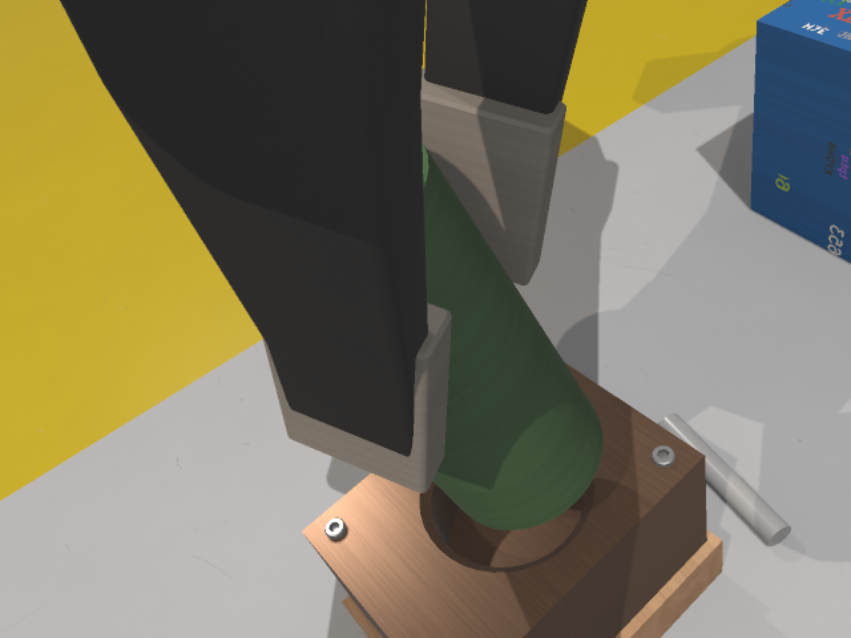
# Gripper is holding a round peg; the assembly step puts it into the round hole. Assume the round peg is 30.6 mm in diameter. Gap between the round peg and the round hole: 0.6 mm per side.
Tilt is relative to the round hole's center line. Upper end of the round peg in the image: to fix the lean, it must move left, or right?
right
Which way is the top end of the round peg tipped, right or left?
It's tipped left.
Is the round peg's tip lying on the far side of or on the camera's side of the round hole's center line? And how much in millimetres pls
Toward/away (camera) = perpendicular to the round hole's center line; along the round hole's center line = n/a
Camera's side, 4.2 mm
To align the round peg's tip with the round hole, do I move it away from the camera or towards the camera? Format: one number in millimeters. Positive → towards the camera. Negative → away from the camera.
-4.2
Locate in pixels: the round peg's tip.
[522, 451]
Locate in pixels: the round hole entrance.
[504, 488]
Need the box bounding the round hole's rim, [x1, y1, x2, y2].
[428, 424, 583, 562]
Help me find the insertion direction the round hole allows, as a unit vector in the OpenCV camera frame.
[0.25, 0.68, 0.69]
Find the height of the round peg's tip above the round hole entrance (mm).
16.3 mm
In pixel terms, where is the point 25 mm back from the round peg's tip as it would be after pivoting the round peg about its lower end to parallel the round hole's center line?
[496, 365]
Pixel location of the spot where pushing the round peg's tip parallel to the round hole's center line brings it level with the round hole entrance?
[536, 497]
